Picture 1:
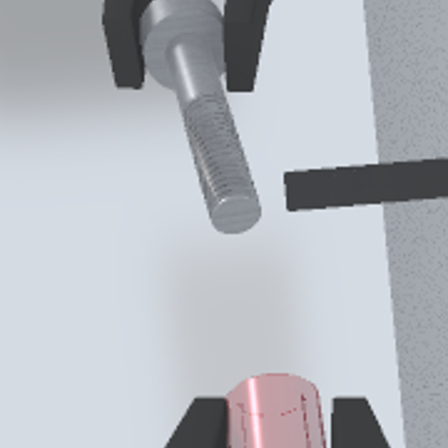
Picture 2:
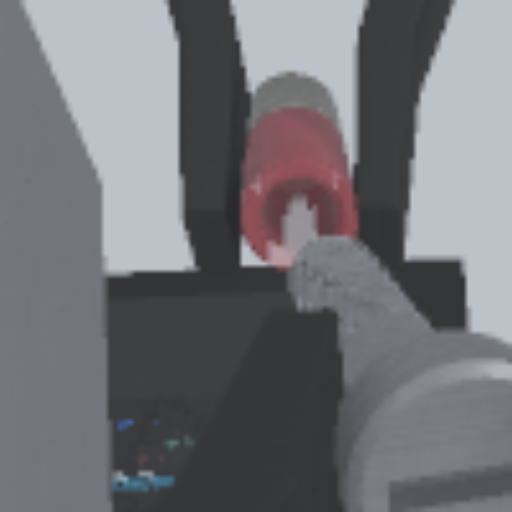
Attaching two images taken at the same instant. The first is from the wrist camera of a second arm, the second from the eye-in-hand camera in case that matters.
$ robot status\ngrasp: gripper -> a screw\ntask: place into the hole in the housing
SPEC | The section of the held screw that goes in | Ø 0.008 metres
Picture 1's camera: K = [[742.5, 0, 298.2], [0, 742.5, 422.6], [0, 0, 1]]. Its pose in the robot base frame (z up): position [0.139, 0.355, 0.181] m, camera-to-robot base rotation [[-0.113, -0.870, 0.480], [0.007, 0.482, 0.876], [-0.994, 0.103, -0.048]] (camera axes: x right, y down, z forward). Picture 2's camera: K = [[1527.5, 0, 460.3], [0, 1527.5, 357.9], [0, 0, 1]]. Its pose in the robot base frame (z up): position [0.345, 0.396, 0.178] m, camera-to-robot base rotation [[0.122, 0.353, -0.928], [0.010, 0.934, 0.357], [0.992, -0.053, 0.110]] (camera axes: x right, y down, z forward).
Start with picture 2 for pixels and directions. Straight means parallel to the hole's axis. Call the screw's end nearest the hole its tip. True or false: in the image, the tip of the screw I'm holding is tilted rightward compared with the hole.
False
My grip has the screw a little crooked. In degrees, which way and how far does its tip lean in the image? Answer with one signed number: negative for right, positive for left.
8.5°
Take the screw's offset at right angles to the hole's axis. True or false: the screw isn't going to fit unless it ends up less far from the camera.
False
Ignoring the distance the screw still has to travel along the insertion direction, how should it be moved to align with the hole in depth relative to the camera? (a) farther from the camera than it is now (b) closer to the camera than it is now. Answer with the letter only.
a
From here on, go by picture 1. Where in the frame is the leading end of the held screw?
[236, 216]
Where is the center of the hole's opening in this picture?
[271, 397]
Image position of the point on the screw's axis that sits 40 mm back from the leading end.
[186, 47]
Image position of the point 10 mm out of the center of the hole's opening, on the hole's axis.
[265, 335]
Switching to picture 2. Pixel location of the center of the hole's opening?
[300, 218]
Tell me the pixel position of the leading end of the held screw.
[333, 277]
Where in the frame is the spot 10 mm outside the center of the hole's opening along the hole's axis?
[302, 245]
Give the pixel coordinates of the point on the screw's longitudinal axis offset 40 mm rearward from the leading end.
[452, 453]
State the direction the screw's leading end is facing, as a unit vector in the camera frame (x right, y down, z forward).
[-0.26, -0.32, 0.91]
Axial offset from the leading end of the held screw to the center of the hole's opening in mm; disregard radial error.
29.9 mm
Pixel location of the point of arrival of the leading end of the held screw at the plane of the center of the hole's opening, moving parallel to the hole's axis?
[321, 190]
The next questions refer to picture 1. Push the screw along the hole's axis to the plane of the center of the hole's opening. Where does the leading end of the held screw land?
[252, 387]
